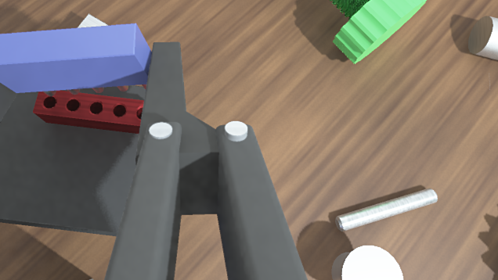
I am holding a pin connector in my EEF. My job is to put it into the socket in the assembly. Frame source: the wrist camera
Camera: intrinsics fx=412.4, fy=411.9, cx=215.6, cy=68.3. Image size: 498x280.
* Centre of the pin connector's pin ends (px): [99, 88]
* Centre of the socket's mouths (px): [96, 107]
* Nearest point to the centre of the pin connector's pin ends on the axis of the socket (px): [89, 98]
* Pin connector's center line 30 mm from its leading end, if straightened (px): [74, 49]
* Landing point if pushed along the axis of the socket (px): [105, 98]
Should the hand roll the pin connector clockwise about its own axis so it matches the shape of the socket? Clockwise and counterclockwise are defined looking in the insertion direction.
Yes
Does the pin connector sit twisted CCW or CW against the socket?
It sits twisted 8° CCW.
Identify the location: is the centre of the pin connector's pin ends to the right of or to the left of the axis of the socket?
Right
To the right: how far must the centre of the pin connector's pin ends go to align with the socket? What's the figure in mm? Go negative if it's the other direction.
-3
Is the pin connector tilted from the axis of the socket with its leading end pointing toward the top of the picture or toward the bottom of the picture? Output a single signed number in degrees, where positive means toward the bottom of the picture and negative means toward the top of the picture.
2
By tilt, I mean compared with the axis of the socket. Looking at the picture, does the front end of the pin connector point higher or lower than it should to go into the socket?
lower
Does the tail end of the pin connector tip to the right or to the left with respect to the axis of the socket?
Left
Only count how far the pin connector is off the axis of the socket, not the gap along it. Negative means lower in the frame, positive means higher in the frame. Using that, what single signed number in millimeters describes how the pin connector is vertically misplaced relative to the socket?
+3 mm
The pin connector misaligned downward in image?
No
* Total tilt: 8°
